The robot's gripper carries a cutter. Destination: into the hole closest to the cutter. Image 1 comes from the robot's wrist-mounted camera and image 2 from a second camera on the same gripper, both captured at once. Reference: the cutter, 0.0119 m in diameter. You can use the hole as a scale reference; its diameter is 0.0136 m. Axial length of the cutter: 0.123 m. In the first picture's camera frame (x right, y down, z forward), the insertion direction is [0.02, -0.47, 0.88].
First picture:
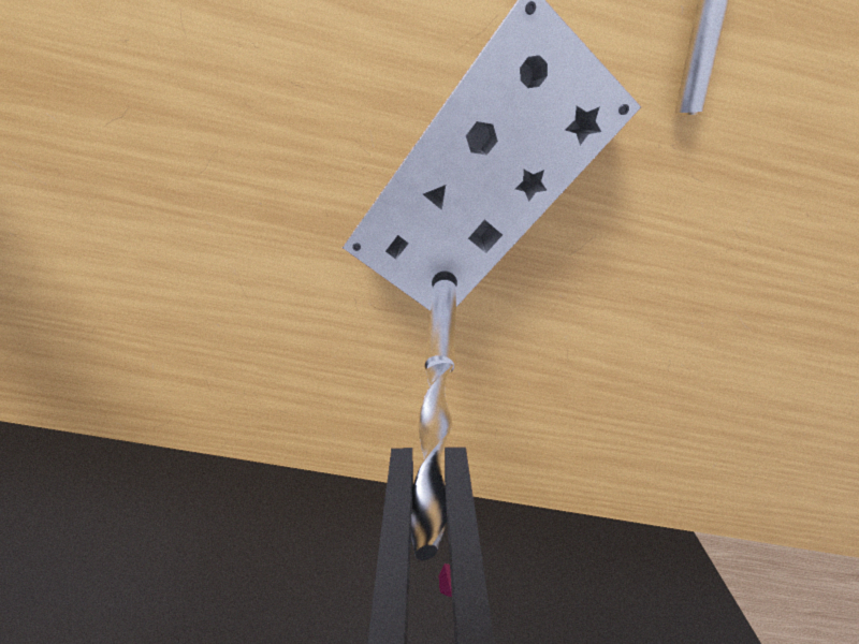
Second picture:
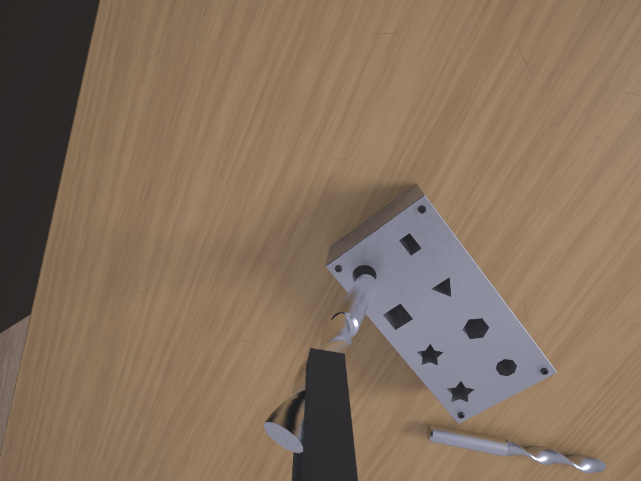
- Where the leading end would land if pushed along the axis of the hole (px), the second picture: (366, 276)
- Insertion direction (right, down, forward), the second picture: [0.10, -0.31, 0.94]
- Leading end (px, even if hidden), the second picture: (366, 284)
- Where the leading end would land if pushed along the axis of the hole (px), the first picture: (444, 280)
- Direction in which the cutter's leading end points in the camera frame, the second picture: [0.28, -0.21, 0.94]
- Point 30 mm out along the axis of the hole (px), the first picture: (445, 308)
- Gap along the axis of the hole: 10.1 mm
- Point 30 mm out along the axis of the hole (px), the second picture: (364, 300)
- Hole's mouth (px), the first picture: (444, 283)
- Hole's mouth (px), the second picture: (364, 276)
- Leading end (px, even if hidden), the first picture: (444, 288)
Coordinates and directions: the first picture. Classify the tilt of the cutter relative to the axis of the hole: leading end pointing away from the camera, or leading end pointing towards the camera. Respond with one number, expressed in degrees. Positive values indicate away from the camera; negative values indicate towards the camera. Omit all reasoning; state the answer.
-11
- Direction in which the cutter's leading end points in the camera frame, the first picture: [0.07, -0.64, 0.77]
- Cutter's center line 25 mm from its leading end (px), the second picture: (357, 300)
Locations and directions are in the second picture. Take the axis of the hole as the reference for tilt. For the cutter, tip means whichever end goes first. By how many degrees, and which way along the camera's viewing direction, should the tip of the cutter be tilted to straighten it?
6° toward the camera
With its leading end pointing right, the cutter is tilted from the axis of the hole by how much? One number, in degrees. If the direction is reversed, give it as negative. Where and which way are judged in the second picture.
+10
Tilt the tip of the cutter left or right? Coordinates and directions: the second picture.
Left
